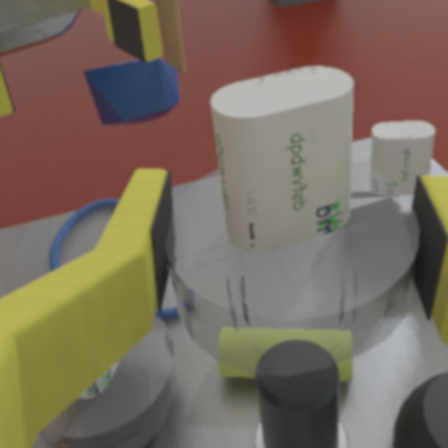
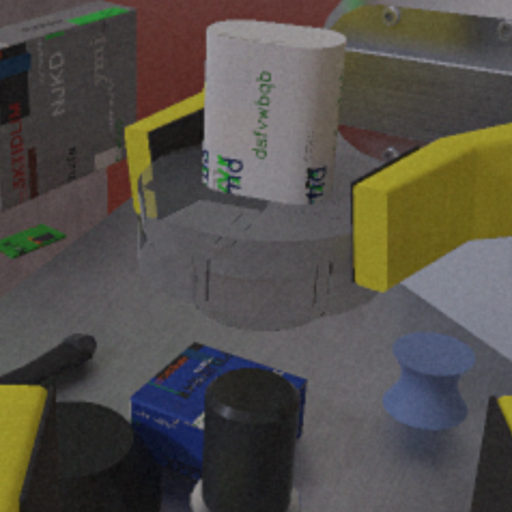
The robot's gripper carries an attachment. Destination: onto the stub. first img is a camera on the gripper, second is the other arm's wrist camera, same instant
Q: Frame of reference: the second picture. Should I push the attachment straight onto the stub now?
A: Yes. It's lined up and straight, so push it straight on.
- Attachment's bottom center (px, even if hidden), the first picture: (292, 306)
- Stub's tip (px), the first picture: (296, 369)
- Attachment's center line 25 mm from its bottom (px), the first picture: (289, 232)
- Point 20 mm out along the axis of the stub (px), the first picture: (293, 321)
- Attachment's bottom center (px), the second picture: (259, 297)
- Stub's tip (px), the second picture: (253, 389)
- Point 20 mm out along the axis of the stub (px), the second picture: (257, 320)
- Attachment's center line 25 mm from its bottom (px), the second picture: (265, 200)
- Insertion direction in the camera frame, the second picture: [-0.01, 0.85, 0.52]
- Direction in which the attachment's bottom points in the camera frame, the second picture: [-0.01, 0.86, 0.52]
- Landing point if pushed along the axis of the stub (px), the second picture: (253, 389)
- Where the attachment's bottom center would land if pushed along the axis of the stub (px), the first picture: (296, 370)
